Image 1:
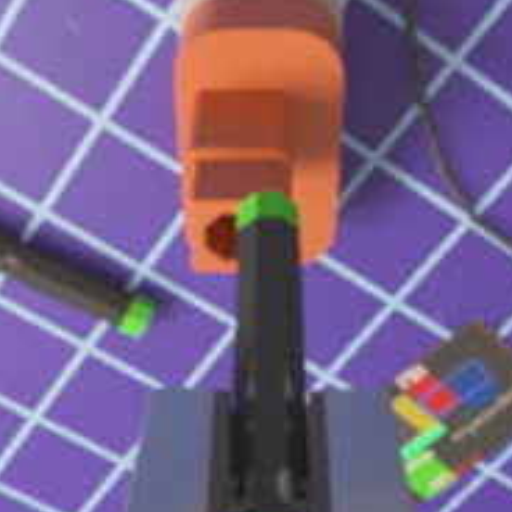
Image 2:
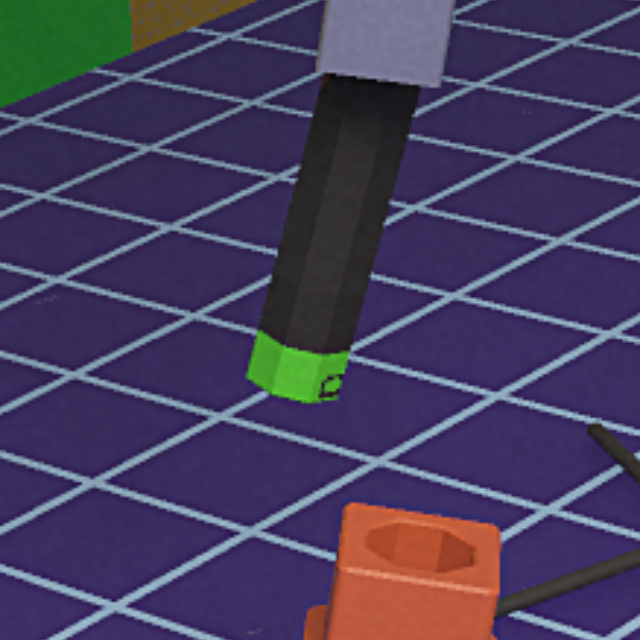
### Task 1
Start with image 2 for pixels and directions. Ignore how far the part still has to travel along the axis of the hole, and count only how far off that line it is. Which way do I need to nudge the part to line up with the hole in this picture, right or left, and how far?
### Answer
Right, 15.6 mm
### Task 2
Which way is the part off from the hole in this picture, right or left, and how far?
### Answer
Left, 15.6 mm
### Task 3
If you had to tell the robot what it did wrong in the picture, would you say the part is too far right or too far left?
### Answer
I'd say it's too far left.
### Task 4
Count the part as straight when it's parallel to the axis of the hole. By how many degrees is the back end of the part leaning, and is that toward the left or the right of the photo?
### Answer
5°, toward the right.
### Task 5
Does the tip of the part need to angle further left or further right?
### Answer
Further right
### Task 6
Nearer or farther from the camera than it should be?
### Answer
farther
